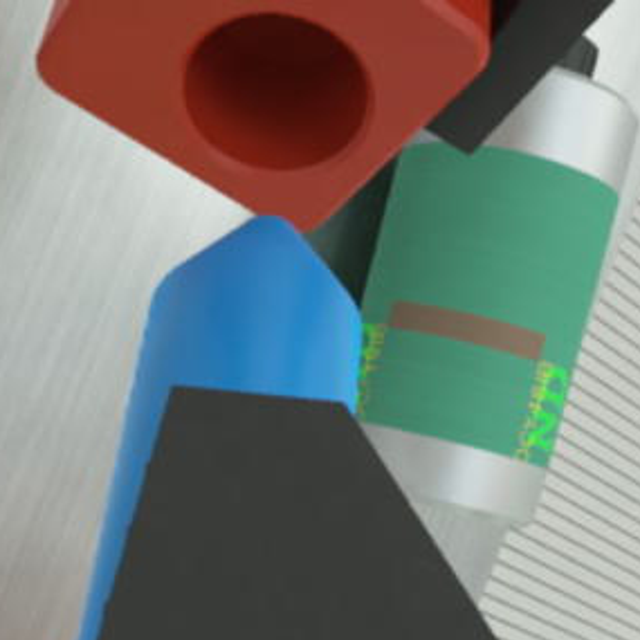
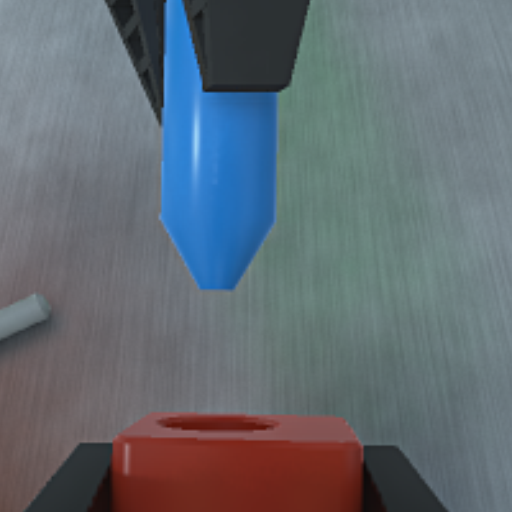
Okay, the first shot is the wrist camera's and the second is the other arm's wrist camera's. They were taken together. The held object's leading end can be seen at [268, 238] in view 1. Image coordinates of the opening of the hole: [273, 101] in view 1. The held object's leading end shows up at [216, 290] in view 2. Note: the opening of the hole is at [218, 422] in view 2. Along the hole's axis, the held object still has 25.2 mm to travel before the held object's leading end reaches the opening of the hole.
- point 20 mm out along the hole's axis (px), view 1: [254, 216]
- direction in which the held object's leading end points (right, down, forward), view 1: [0.12, -0.83, 0.55]
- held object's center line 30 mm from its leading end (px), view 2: [220, 132]
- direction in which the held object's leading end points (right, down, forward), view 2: [-0.02, 1.00, -0.04]
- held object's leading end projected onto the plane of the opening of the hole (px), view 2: [214, 424]
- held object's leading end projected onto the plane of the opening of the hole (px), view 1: [291, 89]

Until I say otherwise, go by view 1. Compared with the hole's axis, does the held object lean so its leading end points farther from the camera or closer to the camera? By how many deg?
0°

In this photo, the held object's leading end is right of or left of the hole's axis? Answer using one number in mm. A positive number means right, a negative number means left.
2

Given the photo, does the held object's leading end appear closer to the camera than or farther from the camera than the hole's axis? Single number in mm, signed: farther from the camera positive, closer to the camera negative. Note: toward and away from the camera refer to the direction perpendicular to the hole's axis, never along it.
-2

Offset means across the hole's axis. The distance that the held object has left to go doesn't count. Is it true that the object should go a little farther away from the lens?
Yes
